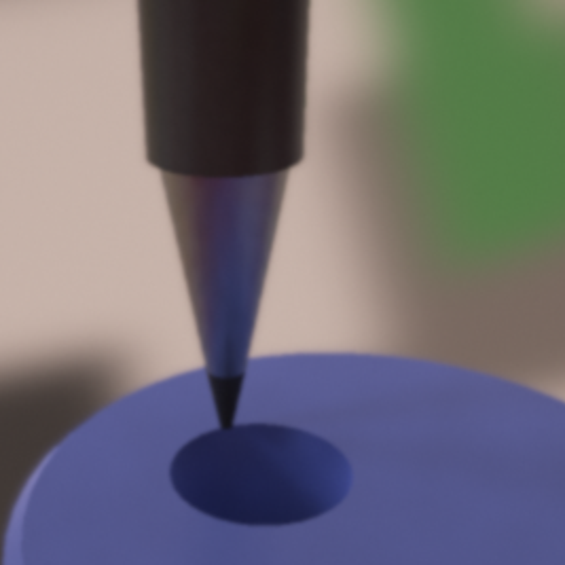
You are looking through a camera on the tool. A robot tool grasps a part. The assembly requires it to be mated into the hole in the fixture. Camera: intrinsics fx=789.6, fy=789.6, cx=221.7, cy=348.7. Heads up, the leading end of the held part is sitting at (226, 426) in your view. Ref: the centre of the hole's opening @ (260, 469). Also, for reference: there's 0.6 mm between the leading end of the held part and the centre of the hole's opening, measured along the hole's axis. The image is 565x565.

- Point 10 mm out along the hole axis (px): (263, 373)
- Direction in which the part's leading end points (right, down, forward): [0.01, 0.88, 0.48]
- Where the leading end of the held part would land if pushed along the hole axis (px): (226, 430)

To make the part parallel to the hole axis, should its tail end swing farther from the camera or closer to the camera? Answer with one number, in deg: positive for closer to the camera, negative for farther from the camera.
-4

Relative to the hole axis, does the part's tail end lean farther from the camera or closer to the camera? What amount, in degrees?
4 deg closer

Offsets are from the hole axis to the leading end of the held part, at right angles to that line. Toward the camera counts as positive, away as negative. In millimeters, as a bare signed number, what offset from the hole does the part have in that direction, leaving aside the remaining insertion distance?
-6.9

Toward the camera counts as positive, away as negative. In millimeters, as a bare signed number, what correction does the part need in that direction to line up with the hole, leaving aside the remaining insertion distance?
6.9
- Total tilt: 4 deg
